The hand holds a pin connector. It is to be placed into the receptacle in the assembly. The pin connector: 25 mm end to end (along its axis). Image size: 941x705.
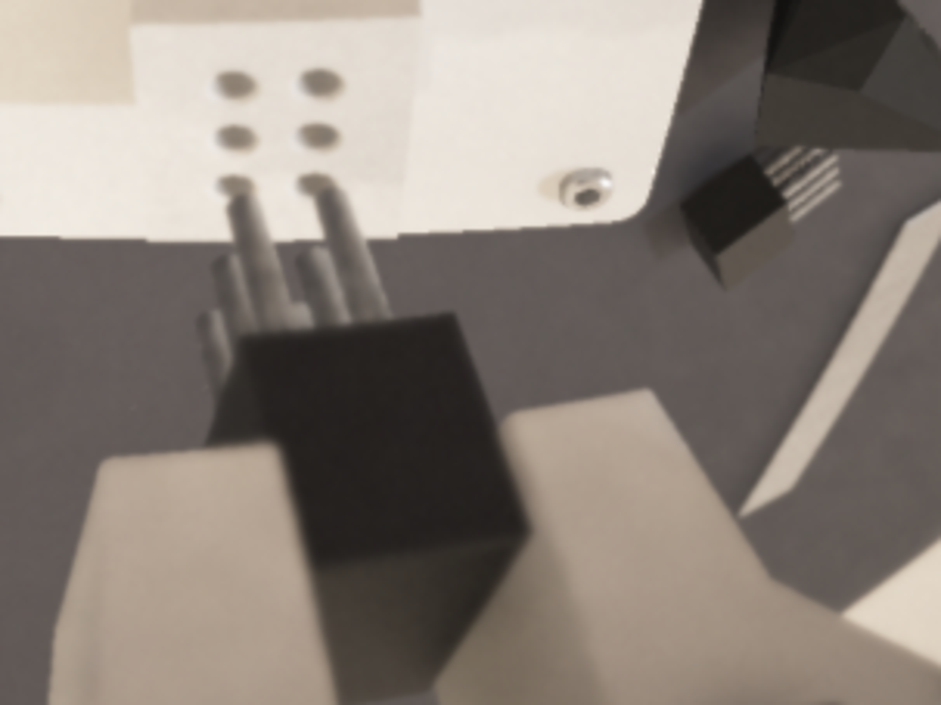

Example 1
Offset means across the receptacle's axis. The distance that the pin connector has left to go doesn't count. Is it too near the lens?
Yes

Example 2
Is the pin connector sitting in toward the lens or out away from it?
in

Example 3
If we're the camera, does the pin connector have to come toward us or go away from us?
away from us

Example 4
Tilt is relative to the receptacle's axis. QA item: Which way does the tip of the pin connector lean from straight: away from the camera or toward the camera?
The tip leans 5.1° away from the camera.

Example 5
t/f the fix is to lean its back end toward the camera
false

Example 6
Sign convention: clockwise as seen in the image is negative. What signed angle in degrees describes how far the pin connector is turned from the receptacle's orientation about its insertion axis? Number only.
-11.0

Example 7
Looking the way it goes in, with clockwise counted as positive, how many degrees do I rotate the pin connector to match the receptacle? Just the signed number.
-11.0

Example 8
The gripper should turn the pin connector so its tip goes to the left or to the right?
So the tip goes to the right.

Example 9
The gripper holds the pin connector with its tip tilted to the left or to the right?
The tip is tilted to the left.
